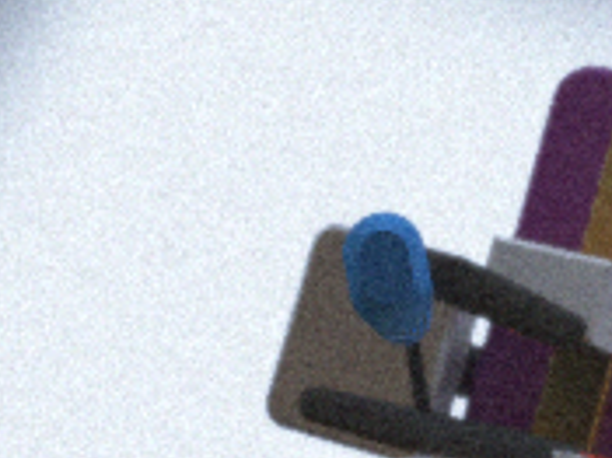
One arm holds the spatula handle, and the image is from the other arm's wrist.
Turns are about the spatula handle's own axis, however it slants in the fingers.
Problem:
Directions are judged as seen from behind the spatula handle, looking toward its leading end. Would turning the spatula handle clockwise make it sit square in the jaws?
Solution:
No

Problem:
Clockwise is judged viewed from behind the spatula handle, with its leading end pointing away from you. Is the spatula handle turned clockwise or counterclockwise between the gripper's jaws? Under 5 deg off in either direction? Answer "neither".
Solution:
Clockwise
